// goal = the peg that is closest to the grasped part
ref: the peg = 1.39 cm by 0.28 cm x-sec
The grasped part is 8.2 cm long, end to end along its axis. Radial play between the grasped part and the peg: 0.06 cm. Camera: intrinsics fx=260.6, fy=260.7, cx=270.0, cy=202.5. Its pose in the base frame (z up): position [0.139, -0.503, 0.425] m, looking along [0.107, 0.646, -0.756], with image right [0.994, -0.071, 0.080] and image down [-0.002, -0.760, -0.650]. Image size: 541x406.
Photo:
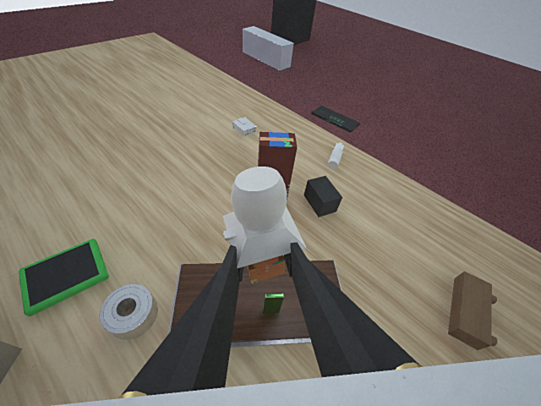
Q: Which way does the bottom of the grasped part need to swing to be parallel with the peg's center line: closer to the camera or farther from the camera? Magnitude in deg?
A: farther, 2°

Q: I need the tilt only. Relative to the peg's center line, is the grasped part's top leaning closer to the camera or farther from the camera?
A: farther

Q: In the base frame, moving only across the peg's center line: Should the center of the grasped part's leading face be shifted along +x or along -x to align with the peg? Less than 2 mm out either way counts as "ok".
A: +x

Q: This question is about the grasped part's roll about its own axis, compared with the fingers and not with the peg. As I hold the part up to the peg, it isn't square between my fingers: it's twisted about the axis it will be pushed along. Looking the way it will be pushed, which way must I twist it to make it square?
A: Clockwise

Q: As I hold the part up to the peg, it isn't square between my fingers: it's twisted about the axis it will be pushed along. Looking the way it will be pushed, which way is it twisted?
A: Counterclockwise

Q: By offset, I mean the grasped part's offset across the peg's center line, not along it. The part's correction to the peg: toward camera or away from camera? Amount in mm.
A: Toward camera, 3 mm.

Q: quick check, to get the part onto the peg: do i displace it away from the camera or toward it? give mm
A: toward the camera, 3 mm

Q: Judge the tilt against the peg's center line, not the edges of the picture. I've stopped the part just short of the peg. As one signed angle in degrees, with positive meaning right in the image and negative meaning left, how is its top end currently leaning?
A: -7°

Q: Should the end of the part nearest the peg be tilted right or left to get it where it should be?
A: left

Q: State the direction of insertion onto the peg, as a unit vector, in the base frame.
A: [0.00, 0.00, -1.00]

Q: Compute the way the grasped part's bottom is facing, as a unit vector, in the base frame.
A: [0.11, -0.06, -0.99]

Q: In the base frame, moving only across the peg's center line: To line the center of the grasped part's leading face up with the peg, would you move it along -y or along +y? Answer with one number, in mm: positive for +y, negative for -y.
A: -6

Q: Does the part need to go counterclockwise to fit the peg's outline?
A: No

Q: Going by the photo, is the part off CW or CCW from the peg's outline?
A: It's off 13° CCW.

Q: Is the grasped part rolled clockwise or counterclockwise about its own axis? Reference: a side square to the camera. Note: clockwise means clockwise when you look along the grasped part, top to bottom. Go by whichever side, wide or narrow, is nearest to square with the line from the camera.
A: counterclockwise

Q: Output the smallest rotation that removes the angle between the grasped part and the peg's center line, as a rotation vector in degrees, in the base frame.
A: [3, 6, 0]
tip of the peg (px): (274, 295)
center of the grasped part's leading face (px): (266, 271)
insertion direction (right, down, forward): [-0.08, 0.65, 0.76]
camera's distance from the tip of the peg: 20.6 cm
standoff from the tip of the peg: 29 mm
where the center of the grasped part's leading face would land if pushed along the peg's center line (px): (263, 288)
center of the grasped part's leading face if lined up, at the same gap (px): (278, 278)
